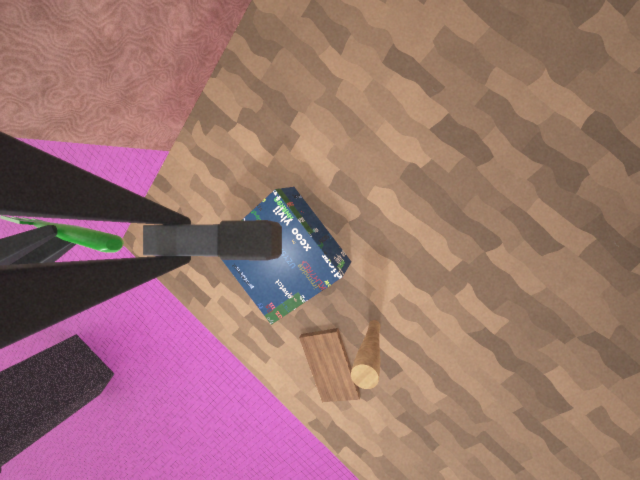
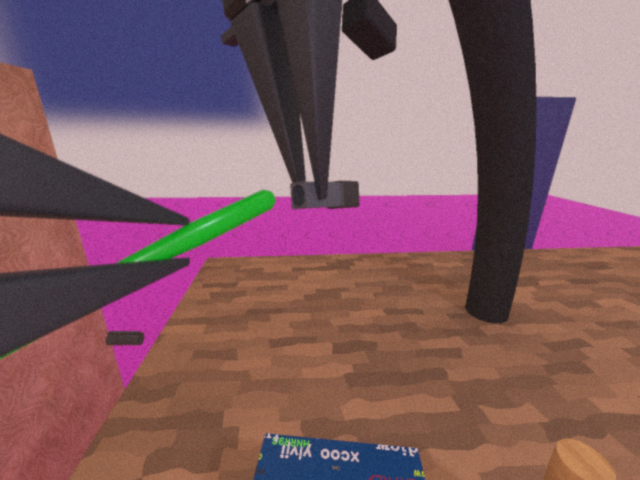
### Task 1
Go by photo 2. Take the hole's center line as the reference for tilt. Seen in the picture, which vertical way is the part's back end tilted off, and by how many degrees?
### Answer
Down, 21°

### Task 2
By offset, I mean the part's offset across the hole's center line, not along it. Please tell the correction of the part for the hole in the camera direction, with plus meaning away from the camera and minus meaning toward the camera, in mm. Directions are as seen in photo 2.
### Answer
+2.2 mm

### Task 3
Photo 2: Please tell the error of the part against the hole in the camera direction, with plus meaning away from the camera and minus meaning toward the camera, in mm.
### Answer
-2.2 mm

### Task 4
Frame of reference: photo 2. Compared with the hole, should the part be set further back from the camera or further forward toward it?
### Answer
Further back

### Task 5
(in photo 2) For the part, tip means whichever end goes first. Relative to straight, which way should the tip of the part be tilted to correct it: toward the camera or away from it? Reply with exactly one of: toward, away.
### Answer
away
